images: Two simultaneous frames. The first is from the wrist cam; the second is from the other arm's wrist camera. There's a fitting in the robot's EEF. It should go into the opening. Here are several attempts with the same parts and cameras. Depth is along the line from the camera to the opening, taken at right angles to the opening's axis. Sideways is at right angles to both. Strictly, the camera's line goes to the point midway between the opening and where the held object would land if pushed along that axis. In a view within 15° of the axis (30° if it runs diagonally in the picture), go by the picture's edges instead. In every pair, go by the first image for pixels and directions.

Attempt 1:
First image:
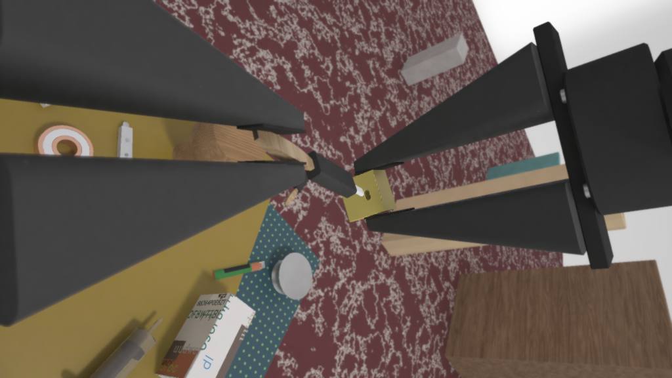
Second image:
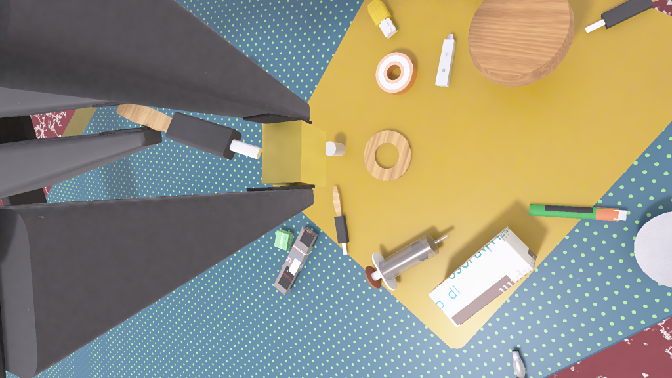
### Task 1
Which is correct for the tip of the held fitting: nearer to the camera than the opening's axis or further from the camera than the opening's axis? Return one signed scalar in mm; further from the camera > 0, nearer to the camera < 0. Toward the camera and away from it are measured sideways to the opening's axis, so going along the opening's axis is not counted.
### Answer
0
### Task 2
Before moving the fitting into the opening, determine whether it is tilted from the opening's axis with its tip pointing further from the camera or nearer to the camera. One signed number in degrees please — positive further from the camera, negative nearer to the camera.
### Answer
-2

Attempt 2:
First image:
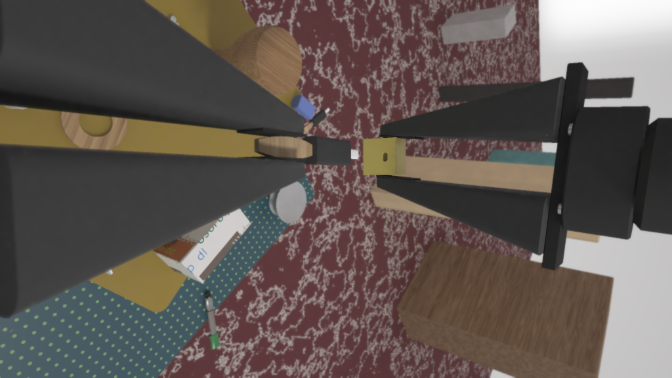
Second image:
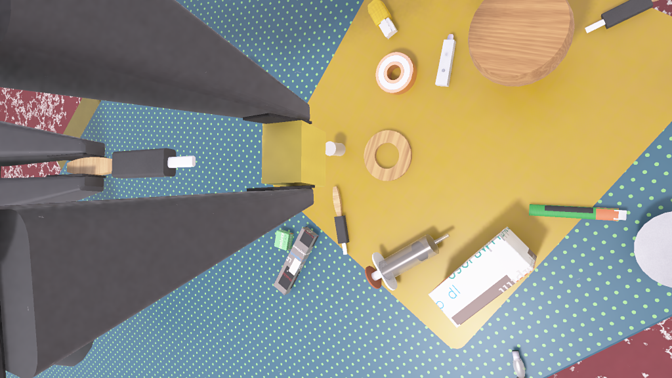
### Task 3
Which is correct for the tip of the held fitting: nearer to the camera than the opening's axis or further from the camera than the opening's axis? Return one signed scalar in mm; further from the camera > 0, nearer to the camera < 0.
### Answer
0
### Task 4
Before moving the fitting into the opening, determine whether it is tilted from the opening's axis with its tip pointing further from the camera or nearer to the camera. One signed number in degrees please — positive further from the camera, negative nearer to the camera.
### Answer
0

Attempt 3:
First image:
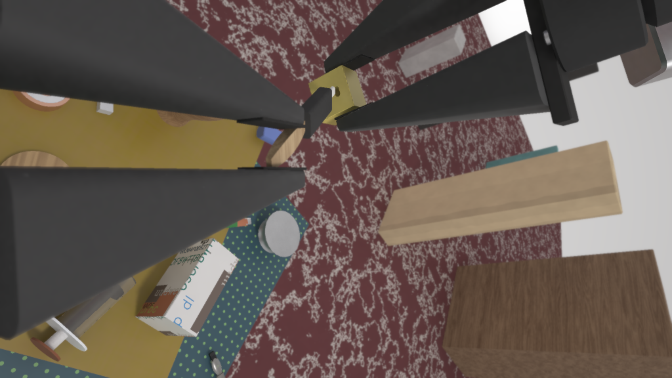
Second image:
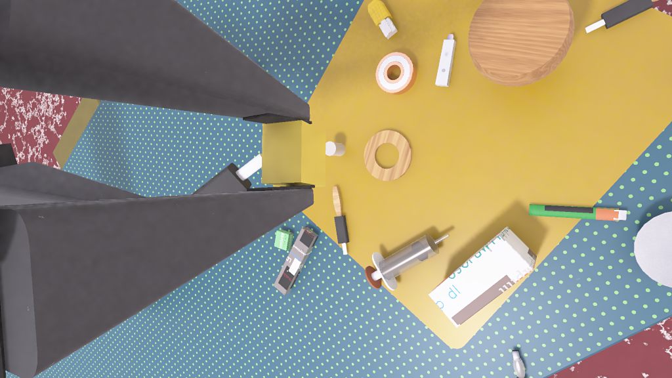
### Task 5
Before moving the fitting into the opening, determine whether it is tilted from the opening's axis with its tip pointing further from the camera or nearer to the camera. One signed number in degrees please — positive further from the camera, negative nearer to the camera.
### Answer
+22

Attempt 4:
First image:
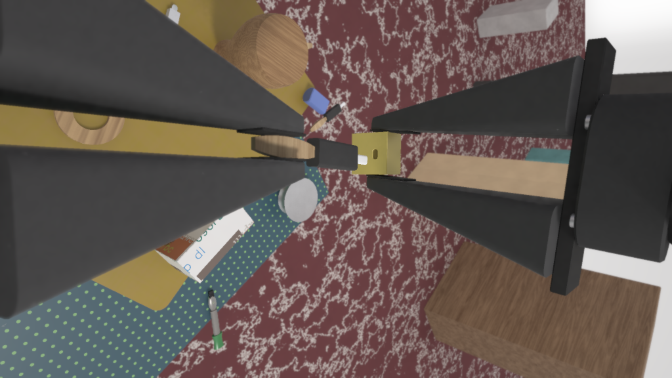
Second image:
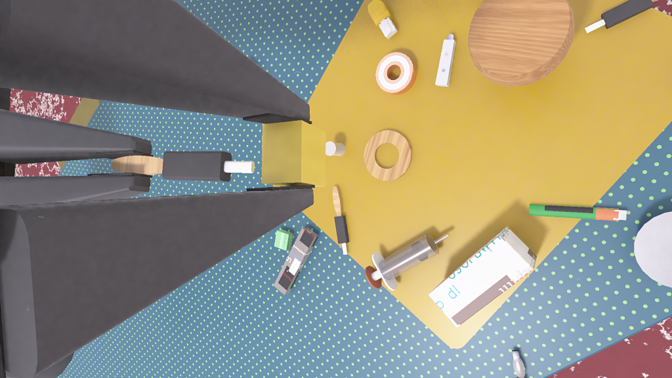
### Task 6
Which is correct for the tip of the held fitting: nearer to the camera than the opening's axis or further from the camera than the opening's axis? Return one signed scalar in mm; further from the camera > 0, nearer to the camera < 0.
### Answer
0
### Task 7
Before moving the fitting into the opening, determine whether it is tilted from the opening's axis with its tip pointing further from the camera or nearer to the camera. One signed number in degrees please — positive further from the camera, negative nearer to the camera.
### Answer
-1
